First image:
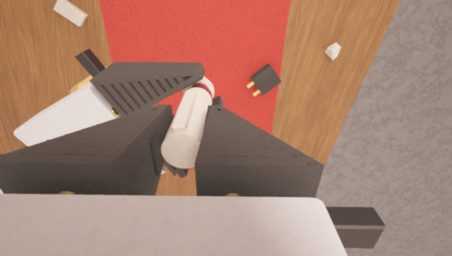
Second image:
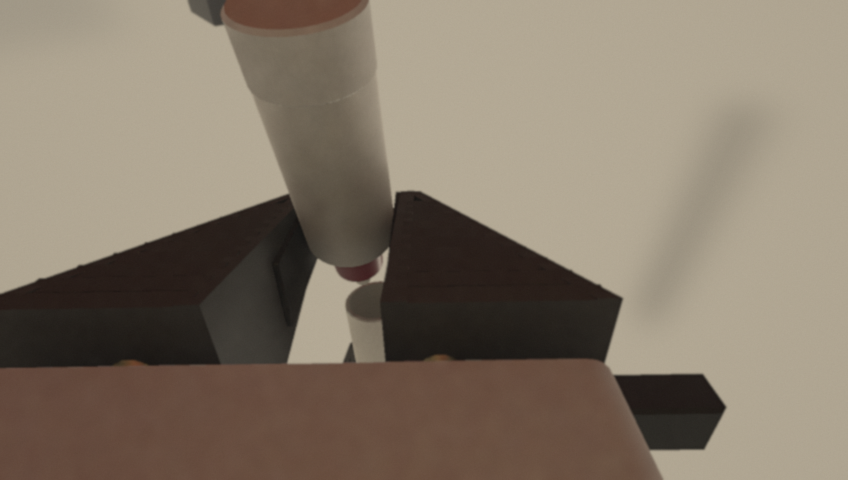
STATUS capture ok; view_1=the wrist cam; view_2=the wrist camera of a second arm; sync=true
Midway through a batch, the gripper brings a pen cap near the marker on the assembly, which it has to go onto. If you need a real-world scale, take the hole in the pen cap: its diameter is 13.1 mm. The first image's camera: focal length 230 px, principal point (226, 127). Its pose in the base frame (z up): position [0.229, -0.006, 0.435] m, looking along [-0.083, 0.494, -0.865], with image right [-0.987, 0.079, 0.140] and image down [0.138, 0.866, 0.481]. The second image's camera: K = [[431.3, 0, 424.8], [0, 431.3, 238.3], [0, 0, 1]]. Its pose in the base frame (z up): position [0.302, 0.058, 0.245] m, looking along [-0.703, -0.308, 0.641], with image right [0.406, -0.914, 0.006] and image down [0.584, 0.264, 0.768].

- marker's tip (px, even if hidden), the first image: (205, 100)
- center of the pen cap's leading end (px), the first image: (197, 101)
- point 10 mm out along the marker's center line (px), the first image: (209, 105)
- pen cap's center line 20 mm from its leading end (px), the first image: (192, 119)
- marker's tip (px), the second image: (363, 278)
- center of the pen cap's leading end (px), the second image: (376, 299)
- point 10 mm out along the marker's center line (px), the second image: (368, 300)
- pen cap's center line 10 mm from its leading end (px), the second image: (380, 330)
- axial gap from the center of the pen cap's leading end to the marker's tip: 3.2 mm
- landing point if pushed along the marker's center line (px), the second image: (374, 292)
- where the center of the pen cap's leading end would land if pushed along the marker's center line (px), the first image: (196, 99)
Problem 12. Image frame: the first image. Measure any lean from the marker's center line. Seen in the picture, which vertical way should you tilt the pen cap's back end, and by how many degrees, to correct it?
Up, 8°
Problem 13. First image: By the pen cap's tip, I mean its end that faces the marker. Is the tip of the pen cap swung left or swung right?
It's swung right.
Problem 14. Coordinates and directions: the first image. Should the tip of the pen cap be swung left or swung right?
It should be swung left.
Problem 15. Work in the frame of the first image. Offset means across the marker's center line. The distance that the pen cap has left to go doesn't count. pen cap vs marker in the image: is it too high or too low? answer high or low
high
